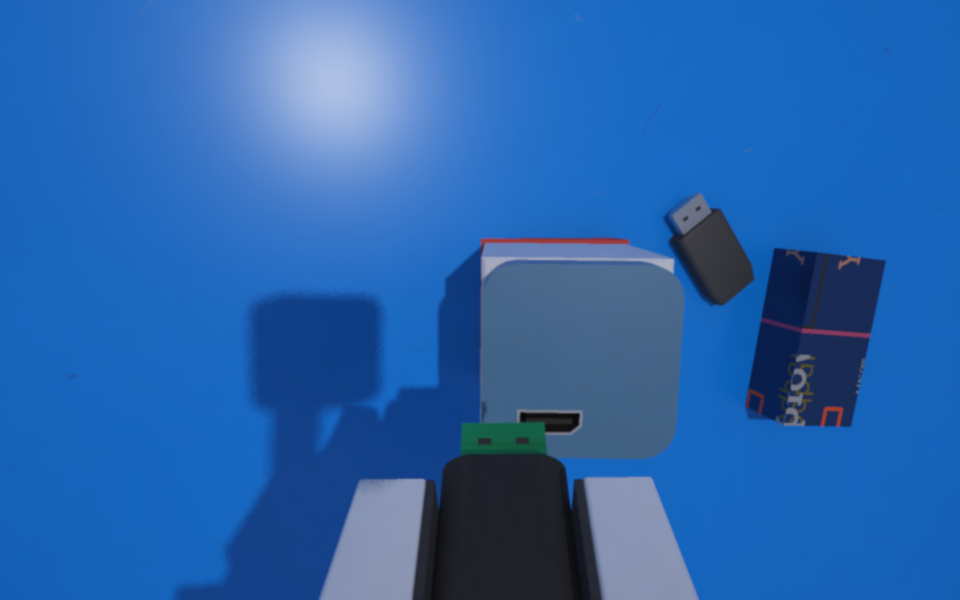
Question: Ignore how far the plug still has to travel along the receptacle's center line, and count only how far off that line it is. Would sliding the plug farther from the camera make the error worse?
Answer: No
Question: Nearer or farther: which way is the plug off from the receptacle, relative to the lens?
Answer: Nearer
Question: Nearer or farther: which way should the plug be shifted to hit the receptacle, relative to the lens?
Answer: Farther
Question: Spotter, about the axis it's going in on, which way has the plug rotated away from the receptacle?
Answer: Counterclockwise
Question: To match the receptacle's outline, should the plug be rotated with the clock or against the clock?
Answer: with
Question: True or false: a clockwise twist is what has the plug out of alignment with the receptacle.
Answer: False
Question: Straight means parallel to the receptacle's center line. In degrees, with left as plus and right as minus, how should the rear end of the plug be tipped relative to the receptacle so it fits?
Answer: -4°
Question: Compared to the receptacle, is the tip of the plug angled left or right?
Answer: Right.
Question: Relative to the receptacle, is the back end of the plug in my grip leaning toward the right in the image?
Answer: No
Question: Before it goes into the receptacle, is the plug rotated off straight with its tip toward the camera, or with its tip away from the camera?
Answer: It's rotated with its tip toward the camera.
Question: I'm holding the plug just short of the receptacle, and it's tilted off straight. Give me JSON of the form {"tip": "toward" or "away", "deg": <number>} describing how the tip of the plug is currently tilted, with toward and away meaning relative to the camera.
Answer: {"tip": "toward", "deg": 26}
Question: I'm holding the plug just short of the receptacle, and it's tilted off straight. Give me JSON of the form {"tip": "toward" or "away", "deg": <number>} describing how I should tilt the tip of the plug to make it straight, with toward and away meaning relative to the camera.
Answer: {"tip": "away", "deg": 26}
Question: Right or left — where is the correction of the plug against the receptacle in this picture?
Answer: Right
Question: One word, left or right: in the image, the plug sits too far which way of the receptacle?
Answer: left
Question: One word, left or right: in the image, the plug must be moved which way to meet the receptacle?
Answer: right
